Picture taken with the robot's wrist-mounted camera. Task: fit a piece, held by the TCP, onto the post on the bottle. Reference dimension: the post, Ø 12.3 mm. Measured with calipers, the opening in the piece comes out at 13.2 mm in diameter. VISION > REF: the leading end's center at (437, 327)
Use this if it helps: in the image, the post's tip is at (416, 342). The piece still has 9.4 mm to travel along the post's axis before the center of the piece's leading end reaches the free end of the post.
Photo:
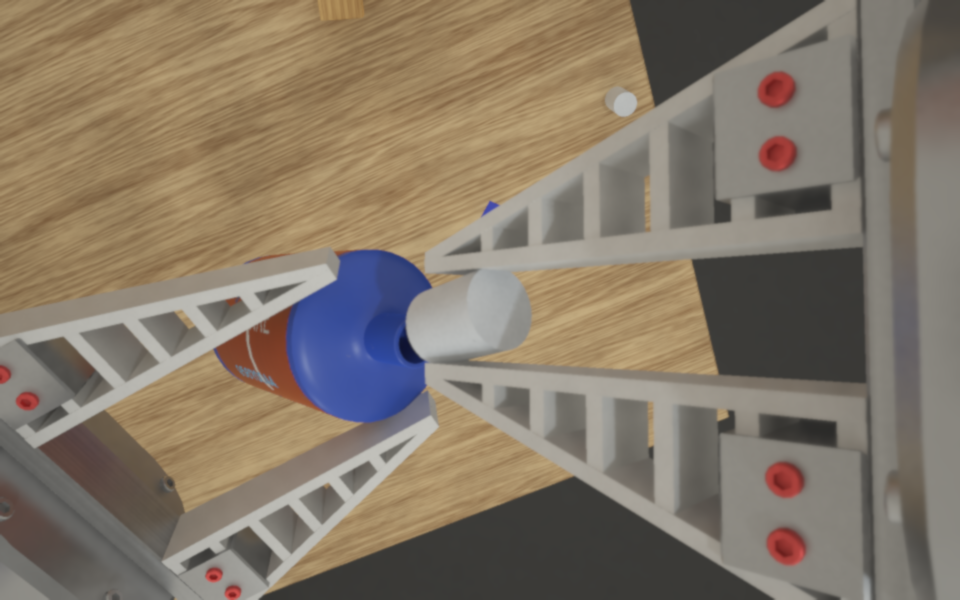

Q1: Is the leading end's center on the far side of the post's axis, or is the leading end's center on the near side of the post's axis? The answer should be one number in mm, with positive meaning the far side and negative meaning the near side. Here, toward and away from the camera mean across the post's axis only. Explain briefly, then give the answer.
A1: Leading end at (437, 327), post at (416, 342)
Gap along the axis ≈ 9.4 mm
Pushed straight on, it lands at (413, 324)
Its miss has a component of 5.9 px to the near side
Scale that way ≈ 3.55 px/mm
Offset = 5.9 / 3.55 = 1.7 mm
So: -1.7
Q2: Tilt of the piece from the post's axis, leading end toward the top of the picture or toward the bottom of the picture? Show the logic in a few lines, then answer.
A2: Leading end at (437, 327)
20 mm back along its center line: (498, 308)
If it were straight, that would be at (499, 334)
The difference has a component of 25.6 px toward the top of the picture
At about 5.12 px/mm, that's 25.6 / 5.12 = 5.0 mm
Its back end leans asin(5.0 / 20) = 14° that way, so its leading end points toward the bottom of the picture
So: Down
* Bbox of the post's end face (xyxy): [394, 315, 438, 368]
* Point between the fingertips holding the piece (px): (445, 317)
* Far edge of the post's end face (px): (437, 344)
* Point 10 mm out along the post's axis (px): (442, 346)
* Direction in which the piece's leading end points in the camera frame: [-0.64, 0.22, 0.73]
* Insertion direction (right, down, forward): [-0.65, -0.03, 0.76]
